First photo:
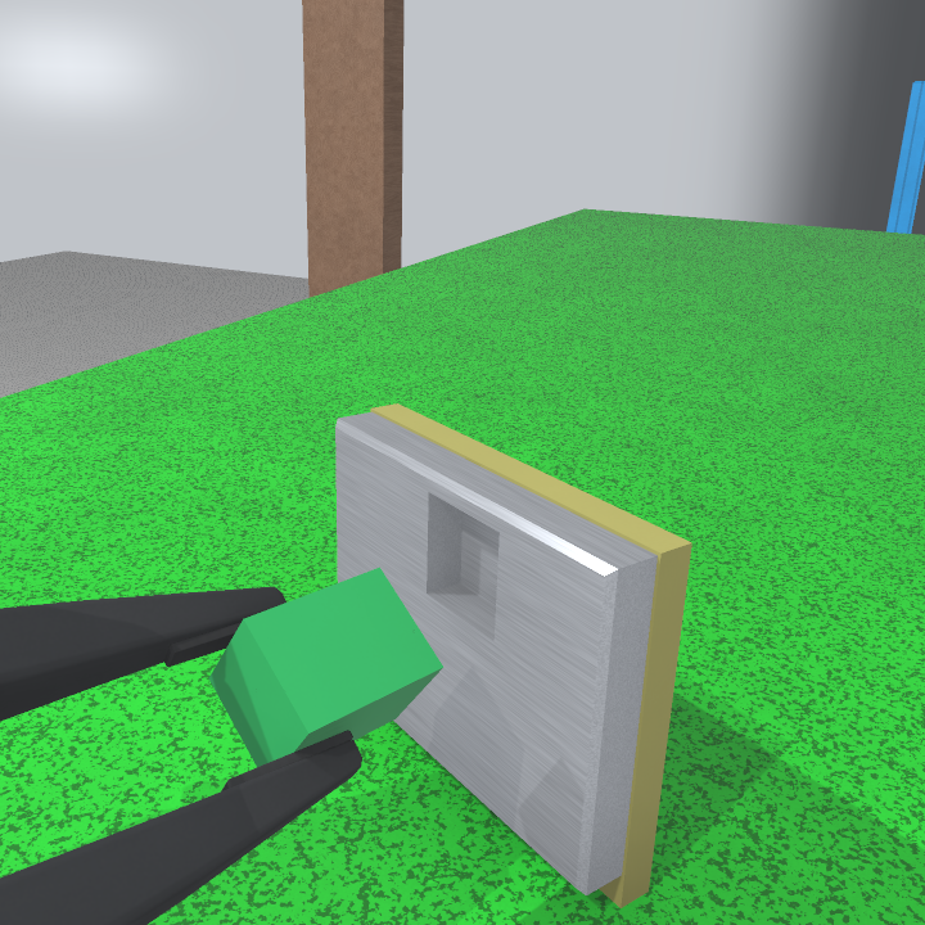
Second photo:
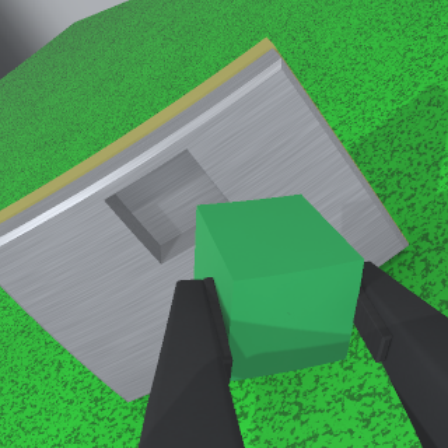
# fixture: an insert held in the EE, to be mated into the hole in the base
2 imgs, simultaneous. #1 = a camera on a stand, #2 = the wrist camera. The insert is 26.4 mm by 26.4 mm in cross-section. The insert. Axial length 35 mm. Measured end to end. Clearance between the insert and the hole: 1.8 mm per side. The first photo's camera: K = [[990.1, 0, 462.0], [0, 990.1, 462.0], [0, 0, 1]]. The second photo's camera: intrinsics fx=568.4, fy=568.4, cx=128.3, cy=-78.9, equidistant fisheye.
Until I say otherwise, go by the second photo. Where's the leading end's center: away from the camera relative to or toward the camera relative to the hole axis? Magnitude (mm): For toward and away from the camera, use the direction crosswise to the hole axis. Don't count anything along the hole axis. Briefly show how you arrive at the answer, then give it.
The second photo: leading end at (247, 246), hole at (173, 209)
The first photo: leading end at (387, 644), hole at (460, 565)
Let g be the gap along the axis, d the offset away from the second photo's camera, and s the offset to the right in the second photo
s ≈ 17.7 mm
In the second photo it looks 11.8 mm out along the axis: 0.5 g + 0.86 d - 0.08 s = 11.8
In the first photo it looks 21.0 mm out along the axis: 0.84 g + 0.45 d - 0.3 s = 21.0
Solving: g = 33.5 mm, d = -4.1 mm
=> toward, 4.1 mm
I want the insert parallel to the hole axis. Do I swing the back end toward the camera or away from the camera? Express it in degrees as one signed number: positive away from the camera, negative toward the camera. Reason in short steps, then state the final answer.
Leading end at (247, 246)
30 mm back along its center line: (286, 311)
If it were straight, that would be at (269, 321)
The difference has a component of 5.5 px toward the camera
At about 3.35 px/mm, that's 5.5 / 3.35 = 1.6 mm
Its back end leans asin(1.6 / 30) = 3° that way, so its leading end points away from the camera
=> +3
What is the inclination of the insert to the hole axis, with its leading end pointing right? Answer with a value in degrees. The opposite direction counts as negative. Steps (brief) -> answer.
Leading end at (247, 246)
30 mm back along its center line: (286, 311)
If it were straight, that would be at (269, 321)
The difference has a component of 18.1 px right
At about 4.95 px/mm, that's 18.1 / 4.95 = 3.7 mm
Its back end leans asin(3.7 / 30) = 7° that way, so its leading end points left
=> -7
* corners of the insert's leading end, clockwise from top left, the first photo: (379, 567), (443, 667), (395, 719), (338, 624)
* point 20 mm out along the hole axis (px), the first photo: (395, 584)
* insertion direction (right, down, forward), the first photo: [0.81, -0.18, 0.56]
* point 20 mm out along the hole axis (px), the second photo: (177, 244)
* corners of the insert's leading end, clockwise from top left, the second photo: (196, 205), (301, 194), (292, 281), (192, 294)
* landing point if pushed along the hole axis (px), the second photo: (229, 187)
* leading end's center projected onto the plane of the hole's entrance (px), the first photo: (503, 605)
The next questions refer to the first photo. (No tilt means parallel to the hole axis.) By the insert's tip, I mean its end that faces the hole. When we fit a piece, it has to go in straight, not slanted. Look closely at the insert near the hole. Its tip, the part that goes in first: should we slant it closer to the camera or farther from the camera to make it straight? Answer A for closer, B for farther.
A
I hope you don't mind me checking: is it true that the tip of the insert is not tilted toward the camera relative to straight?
Yes
